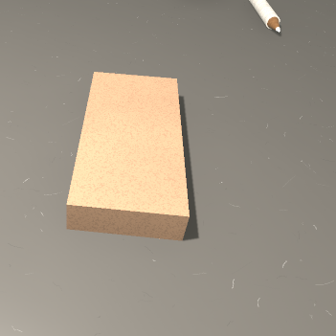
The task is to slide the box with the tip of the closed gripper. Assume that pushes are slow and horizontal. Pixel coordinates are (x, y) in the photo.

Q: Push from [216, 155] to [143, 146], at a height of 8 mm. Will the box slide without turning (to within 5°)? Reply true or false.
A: true
